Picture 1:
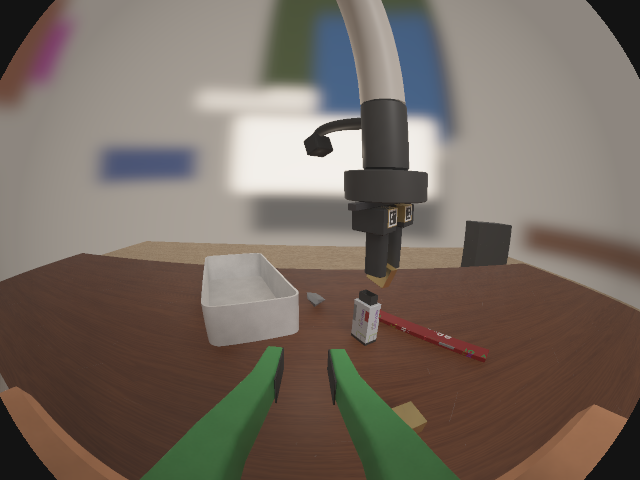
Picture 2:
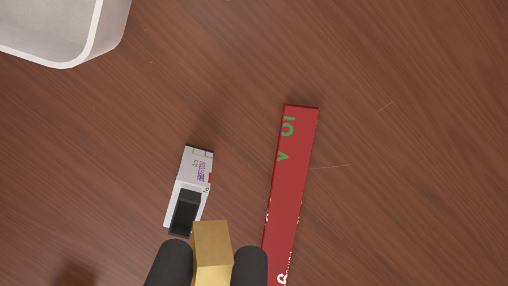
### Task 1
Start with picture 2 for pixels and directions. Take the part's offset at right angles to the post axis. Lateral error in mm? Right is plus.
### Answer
11.3 mm
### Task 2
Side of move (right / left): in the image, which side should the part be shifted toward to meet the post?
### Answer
Left
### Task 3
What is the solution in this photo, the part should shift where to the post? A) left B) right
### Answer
A
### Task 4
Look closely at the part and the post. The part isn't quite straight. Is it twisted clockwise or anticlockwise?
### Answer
anticlockwise
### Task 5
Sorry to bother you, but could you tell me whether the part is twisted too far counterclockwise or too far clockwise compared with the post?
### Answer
Counterclockwise
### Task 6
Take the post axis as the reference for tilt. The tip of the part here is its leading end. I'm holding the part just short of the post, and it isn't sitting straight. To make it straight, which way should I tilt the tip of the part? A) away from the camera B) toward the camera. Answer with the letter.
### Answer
A
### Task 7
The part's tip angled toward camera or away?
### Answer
toward
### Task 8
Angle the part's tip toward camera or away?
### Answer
away
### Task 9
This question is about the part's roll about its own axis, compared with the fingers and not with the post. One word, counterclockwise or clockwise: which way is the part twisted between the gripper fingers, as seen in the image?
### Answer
clockwise
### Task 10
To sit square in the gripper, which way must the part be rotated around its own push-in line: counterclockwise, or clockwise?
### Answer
It must be rotated counterclockwise, by 6.1 degrees.
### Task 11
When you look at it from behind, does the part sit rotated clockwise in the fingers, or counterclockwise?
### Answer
clockwise
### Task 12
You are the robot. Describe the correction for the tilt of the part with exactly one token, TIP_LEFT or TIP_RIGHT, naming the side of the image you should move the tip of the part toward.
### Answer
TIP_RIGHT
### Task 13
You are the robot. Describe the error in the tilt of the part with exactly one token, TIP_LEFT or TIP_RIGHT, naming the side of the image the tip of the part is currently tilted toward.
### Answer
TIP_LEFT
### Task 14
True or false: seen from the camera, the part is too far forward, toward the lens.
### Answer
False
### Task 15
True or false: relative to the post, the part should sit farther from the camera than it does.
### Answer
False
